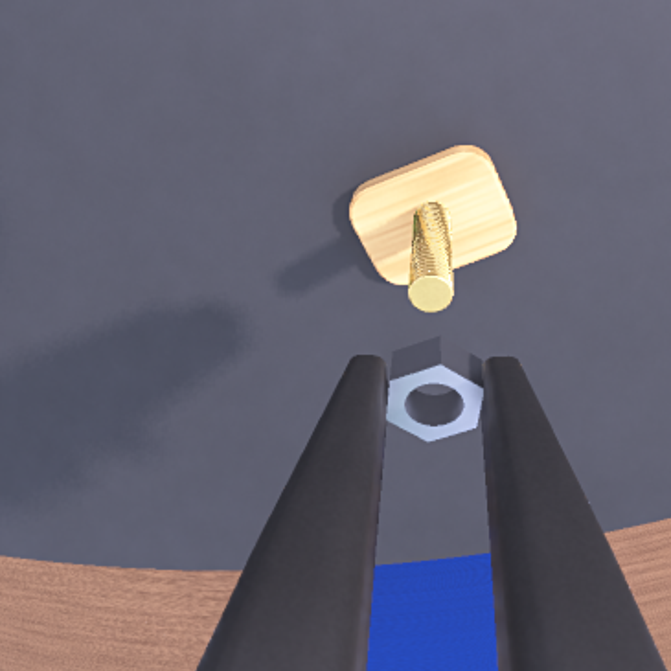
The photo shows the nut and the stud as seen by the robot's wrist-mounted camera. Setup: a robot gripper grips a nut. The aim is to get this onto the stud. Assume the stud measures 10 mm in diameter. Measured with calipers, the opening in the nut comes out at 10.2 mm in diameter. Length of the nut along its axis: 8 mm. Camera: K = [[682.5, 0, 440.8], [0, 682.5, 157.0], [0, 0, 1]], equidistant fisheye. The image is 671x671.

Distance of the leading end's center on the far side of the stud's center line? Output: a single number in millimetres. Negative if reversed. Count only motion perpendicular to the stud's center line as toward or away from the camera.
-0.6

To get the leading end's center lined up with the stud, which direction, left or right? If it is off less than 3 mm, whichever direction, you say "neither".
neither
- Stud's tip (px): [430, 294]
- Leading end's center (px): [434, 374]
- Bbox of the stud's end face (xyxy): [408, 276, 452, 312]
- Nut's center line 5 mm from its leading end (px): [434, 392]
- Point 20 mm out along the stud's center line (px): [429, 351]
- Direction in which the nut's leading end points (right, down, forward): [0.00, -0.37, 0.93]
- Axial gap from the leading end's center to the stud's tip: 27.7 mm
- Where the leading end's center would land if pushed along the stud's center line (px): [435, 292]
